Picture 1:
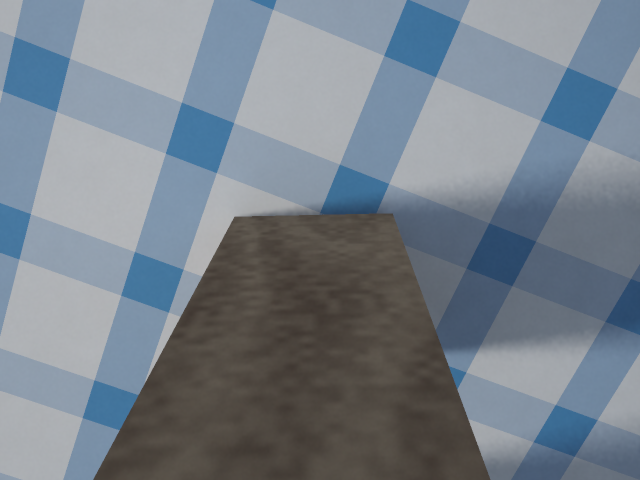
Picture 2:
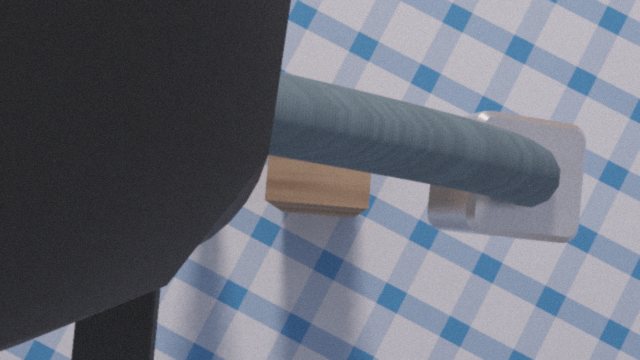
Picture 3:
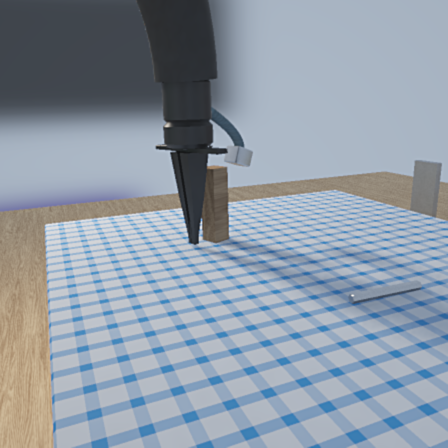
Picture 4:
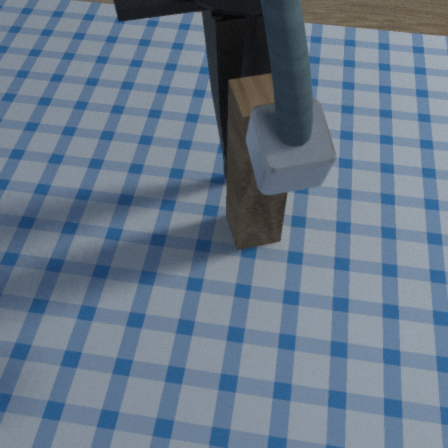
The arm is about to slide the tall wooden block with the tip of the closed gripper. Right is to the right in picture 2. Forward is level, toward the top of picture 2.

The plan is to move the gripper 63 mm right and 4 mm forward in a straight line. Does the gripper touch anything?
Yes.
